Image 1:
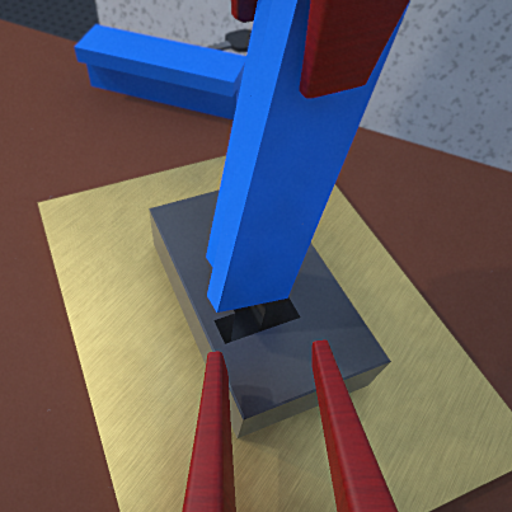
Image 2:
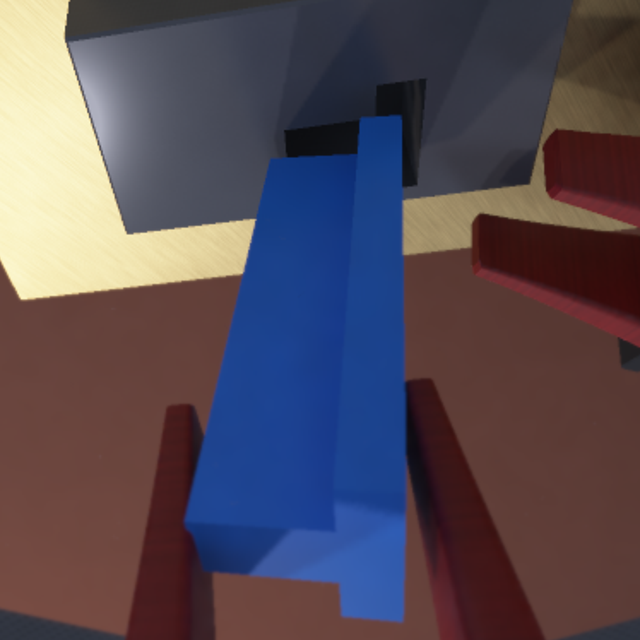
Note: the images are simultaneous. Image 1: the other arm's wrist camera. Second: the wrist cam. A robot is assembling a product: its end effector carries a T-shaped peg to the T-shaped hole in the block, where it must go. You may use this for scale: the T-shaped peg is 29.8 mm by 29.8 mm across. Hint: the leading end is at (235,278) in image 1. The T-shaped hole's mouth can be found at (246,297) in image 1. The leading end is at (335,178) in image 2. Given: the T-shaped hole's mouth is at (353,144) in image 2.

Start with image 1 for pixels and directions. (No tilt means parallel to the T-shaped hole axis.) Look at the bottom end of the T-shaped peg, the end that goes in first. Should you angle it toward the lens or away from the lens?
away
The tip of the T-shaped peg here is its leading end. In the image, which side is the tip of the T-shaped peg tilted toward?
Left
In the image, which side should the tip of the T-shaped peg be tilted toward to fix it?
Right
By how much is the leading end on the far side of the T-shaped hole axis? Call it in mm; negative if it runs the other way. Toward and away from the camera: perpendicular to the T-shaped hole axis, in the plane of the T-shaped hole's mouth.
3
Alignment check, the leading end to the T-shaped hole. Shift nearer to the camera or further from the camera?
nearer
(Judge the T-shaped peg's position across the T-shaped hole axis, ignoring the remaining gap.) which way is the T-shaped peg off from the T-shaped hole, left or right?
left
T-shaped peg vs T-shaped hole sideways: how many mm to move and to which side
5 mm, right
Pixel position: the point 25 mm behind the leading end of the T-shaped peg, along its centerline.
(250,223)
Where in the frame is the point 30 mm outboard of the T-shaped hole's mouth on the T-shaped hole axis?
(255,248)
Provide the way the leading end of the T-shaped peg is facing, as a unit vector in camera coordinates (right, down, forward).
[-0.16, 0.69, 0.70]
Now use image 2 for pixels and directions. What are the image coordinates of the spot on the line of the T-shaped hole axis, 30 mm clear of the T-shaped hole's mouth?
(372,235)
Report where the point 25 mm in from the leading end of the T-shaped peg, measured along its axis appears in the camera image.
(328,237)
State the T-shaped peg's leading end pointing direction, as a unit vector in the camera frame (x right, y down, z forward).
[0.20, -0.65, 0.73]
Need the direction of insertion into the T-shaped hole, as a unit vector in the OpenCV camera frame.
[-0.01, -0.79, 0.61]
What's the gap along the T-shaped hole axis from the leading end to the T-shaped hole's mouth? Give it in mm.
7 mm
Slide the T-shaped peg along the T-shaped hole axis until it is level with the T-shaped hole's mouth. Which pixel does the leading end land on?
(331,157)
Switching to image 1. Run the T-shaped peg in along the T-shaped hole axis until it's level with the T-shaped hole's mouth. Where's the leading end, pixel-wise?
(234,289)
